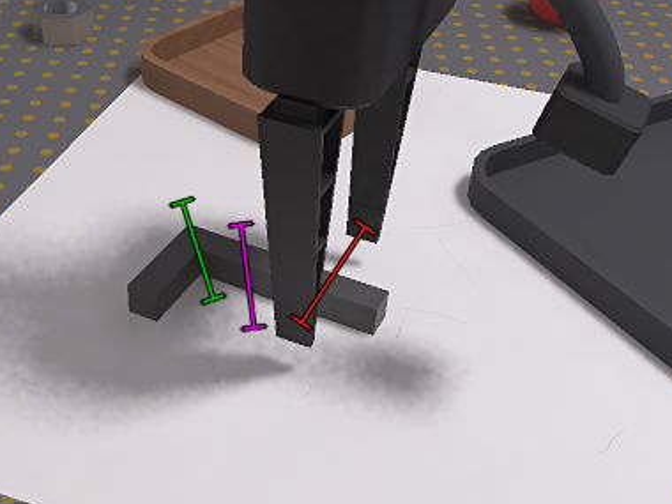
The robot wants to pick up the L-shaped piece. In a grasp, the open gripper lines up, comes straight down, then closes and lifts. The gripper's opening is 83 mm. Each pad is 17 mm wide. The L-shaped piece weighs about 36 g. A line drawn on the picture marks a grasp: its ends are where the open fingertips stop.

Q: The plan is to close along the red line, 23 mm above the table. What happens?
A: The fingers miss it, and close on air.
